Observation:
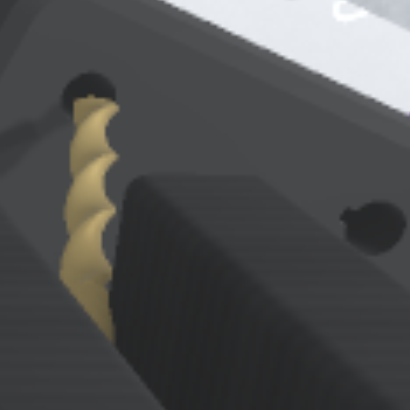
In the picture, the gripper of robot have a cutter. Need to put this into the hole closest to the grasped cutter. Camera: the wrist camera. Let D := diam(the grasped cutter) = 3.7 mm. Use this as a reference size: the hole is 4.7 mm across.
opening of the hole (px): (88, 98)
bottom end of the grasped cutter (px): (96, 106)
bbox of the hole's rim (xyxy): [61, 72, 115, 124]
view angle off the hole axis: 25°
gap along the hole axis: 2.4 mm
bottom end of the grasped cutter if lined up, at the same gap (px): (97, 106)
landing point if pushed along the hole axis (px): (87, 98)
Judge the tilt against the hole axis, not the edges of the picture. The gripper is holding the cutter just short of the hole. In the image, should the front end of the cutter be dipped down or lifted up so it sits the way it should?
down
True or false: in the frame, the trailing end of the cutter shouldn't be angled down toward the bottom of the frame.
True
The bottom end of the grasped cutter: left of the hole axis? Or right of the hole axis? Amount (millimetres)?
0.1 mm left
